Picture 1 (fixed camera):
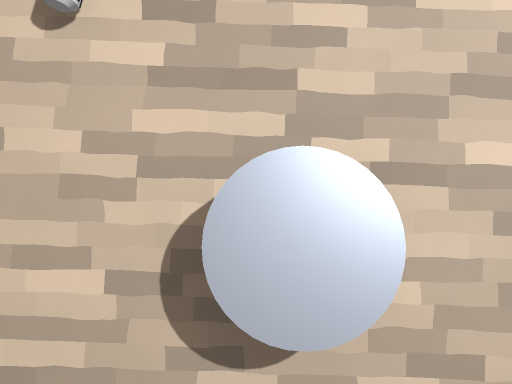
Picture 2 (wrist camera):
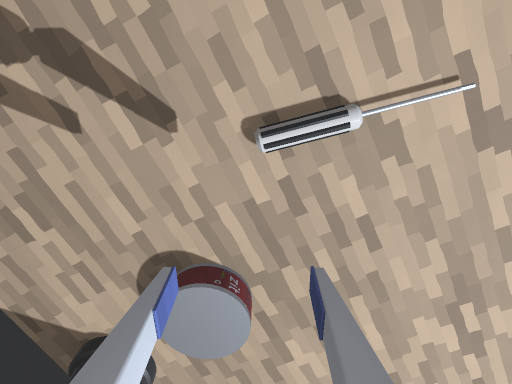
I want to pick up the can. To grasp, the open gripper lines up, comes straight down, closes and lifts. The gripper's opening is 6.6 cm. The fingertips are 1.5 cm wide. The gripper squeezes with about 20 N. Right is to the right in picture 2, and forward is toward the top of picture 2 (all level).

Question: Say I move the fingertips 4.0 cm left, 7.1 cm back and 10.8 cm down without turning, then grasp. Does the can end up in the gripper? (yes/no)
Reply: no
